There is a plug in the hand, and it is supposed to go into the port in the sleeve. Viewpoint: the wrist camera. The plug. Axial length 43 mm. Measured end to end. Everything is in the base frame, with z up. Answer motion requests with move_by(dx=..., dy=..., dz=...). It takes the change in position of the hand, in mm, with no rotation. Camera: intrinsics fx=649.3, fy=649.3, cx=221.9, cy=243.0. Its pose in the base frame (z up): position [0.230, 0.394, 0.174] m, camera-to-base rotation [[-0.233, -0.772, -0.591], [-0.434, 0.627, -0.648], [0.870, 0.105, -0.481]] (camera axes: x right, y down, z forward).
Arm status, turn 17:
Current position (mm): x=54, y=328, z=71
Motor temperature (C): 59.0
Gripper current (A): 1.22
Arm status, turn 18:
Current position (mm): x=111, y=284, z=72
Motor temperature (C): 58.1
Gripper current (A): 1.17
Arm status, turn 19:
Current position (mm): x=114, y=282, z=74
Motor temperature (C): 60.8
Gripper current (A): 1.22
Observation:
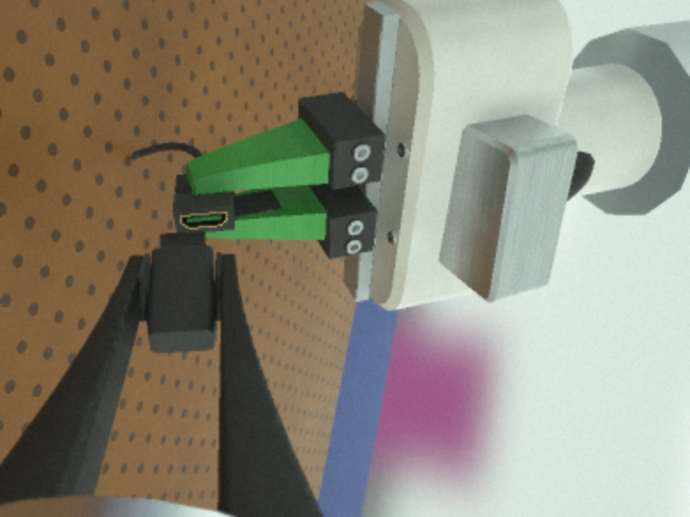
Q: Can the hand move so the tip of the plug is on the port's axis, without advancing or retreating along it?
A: move_by(dx=-1, dy=-3, dz=6)
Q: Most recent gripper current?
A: 1.22 A
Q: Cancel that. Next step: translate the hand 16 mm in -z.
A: move_by(dx=0, dy=0, dz=-16)
